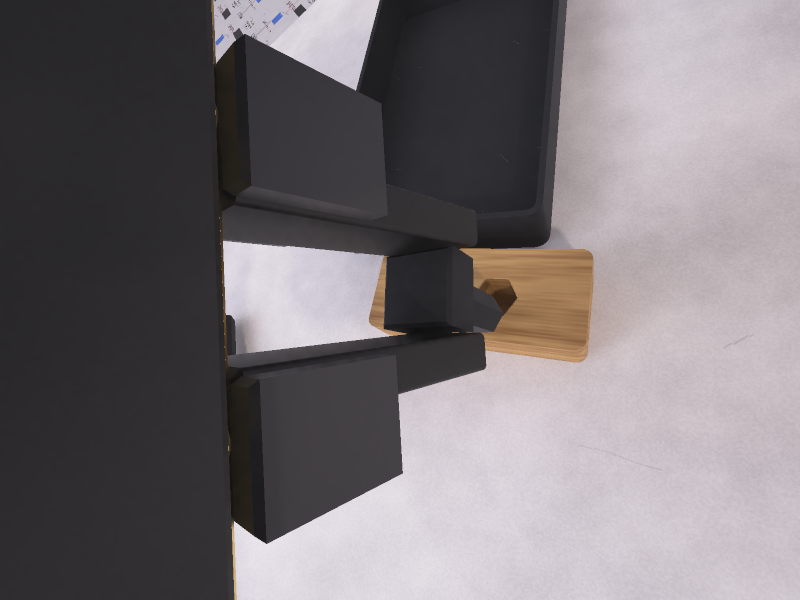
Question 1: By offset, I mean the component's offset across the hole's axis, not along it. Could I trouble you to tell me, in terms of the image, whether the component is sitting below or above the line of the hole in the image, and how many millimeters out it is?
Below, 9.8 mm
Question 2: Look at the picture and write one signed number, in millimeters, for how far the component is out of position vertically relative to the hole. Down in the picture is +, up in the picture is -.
+9.8 mm
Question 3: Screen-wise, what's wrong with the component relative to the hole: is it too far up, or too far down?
It's too far down on the screen.
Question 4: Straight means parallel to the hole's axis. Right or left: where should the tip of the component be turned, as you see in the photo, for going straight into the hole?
left
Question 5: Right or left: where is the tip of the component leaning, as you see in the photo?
right
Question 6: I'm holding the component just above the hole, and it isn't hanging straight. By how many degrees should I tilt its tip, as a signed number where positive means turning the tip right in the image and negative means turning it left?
-8.6°
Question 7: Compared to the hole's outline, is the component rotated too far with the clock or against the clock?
against
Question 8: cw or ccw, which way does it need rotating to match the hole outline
cw
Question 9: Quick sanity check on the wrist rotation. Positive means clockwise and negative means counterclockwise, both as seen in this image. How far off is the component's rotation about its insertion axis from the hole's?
-6.9°
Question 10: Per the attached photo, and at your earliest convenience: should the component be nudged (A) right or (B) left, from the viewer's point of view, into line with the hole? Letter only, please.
A
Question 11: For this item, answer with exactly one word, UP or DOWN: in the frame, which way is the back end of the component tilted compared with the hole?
DOWN
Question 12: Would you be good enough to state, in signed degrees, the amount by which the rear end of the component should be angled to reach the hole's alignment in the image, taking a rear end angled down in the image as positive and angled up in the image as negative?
-7.0°
